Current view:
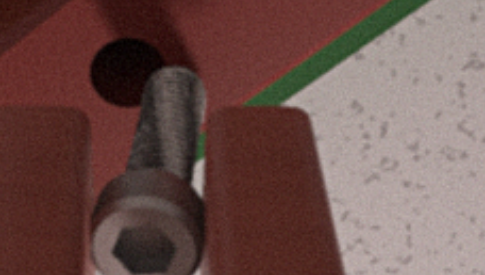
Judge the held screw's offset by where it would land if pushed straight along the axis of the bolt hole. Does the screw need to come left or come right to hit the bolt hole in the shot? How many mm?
Left, 4.5 mm
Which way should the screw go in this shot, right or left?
It should go left.
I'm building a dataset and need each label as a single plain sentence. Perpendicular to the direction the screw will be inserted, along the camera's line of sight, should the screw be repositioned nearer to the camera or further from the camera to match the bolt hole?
It should be repositioned nearer to the camera.
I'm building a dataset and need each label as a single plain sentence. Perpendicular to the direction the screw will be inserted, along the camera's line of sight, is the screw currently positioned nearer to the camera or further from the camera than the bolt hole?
It is positioned further from the camera.
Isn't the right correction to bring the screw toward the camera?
Yes
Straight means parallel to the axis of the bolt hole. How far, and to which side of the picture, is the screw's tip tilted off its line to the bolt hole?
6.6° to the right
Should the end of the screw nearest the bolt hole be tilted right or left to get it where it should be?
left
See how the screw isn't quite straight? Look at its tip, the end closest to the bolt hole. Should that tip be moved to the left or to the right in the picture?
Left
